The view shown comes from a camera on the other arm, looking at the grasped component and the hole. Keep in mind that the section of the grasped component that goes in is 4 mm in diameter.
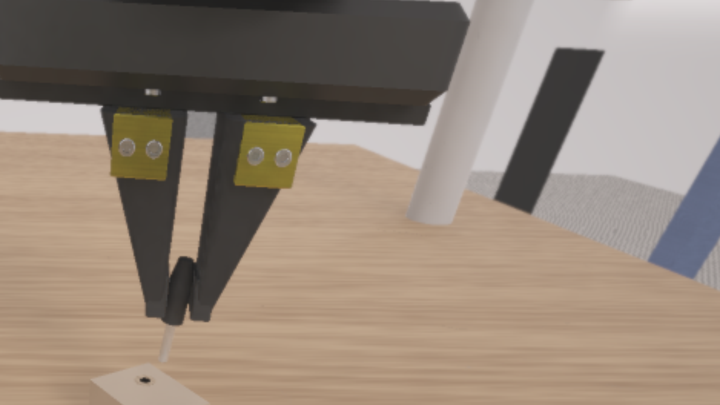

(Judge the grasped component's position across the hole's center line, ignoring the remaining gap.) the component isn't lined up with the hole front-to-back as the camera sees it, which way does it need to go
forward, toward the camera
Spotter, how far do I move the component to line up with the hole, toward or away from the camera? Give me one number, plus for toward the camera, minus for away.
+4.4 mm
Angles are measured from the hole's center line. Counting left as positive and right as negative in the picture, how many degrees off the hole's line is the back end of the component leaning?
-5°
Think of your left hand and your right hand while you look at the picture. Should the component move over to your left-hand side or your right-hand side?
It should move over to the left-hand side.
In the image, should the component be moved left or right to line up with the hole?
Left
